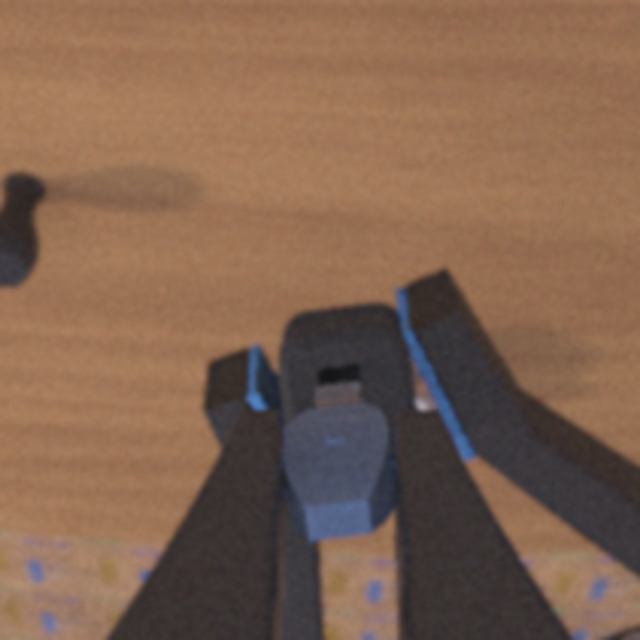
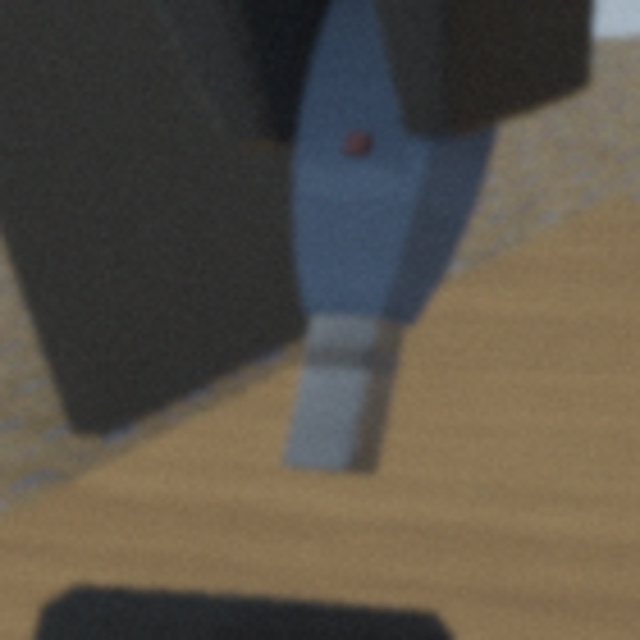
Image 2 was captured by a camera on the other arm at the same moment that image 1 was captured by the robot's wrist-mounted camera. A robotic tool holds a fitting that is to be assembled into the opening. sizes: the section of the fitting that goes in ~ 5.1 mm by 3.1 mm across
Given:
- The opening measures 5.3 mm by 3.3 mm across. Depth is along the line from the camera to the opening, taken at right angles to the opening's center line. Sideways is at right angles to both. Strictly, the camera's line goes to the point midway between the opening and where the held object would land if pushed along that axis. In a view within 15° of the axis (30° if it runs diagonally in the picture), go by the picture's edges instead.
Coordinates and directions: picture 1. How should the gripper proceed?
It's lined up and straight, so guide it straight in.
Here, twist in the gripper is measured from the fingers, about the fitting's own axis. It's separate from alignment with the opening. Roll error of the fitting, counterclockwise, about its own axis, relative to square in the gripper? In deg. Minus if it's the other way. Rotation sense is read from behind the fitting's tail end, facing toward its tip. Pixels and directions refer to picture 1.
+7
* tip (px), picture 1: (339,396)
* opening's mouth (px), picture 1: (340,378)
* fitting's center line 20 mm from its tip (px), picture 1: (339,450)
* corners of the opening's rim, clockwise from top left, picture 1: (316,368), (360,363), (363,388), (319,394)
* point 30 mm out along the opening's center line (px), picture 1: (339,457)
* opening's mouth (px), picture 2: (302,599)
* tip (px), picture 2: (329,470)
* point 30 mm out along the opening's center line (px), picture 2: (400,132)
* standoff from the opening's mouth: 7.8 mm
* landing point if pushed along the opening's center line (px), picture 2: (302,599)
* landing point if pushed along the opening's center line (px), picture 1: (339,378)
